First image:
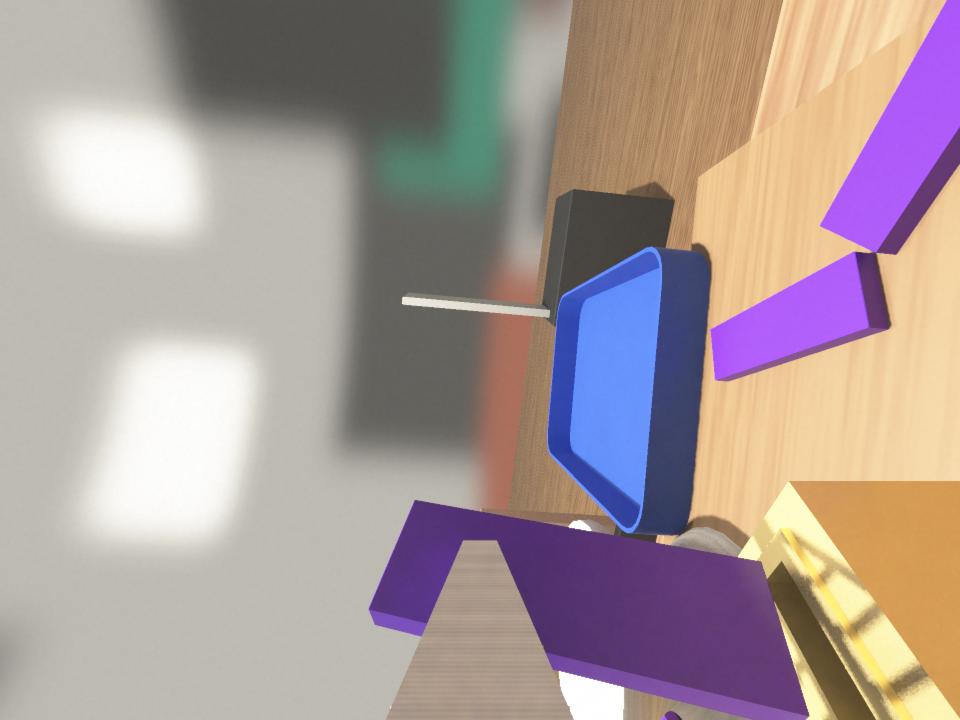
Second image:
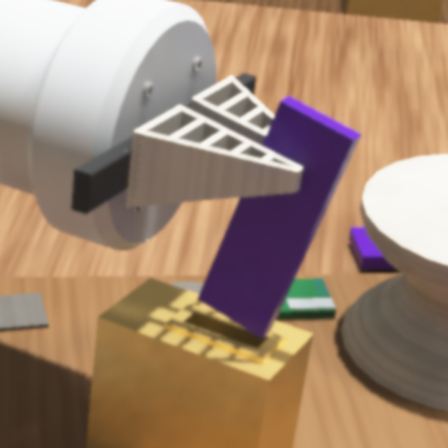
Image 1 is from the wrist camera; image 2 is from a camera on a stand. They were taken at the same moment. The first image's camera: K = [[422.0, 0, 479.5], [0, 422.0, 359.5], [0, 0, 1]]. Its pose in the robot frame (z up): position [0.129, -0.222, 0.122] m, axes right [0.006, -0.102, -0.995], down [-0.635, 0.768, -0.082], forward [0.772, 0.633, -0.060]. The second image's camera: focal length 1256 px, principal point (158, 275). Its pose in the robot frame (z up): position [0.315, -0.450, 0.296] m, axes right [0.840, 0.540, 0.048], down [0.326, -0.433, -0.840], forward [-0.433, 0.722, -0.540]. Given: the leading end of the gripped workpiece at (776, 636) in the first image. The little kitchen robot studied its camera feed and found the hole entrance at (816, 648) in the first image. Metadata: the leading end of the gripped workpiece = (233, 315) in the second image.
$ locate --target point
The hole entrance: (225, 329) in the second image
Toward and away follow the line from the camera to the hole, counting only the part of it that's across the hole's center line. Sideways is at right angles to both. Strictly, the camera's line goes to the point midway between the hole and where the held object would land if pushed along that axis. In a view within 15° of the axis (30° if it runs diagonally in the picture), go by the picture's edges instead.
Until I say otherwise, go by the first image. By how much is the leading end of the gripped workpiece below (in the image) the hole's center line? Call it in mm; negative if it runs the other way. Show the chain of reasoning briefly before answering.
Tip at (776, 636), hole at (816, 648)
Gap along the axis ≈ 6.0 mm
Pushed straight in, it lands at (808, 636)
Its miss has a component of 12.8 px toward the top of the picture
Scale that way ≈ 6.91 px/mm
Offset = 12.8 / 6.91 = 1.9 mm
So: -1.9

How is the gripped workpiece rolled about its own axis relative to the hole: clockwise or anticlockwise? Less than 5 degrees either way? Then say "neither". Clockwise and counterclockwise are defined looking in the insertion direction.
neither

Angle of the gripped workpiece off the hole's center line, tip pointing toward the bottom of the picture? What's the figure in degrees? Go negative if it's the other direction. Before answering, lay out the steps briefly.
Tip at (776, 636)
50 mm back along its center line: (512, 581)
If it were straight, that would be at (509, 636)
The difference has a component of 57.6 px toward the top of the picture
At about 5.78 px/mm, that's 57.6 / 5.78 = 10.0 mm
Its rear end leans asin(10.0 / 50) = 12° that way, so its tip points toward the bottom of the picture
So: 12

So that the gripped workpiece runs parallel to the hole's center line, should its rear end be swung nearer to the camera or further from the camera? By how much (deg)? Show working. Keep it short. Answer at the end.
If it were straight, the gripped workpiece would be seen about 60° from end-on
It's seen about 67° from end-on
Its rear end leans 67 - 60 = 7° further from the camera, so its tip points nearer to the camera
So: Nearer, 7 degrees

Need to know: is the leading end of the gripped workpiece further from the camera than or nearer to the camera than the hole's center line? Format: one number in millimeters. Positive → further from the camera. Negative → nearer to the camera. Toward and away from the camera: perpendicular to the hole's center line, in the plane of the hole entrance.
0.9

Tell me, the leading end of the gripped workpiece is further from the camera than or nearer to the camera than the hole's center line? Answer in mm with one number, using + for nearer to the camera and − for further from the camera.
-0.9
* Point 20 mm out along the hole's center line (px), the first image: (707, 648)
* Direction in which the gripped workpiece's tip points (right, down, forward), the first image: [0.97, 0.10, -0.21]
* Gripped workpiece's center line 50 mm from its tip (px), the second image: (288, 190)
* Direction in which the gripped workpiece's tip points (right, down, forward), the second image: [-0.32, 0.81, 0.50]
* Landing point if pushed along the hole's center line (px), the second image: (231, 331)
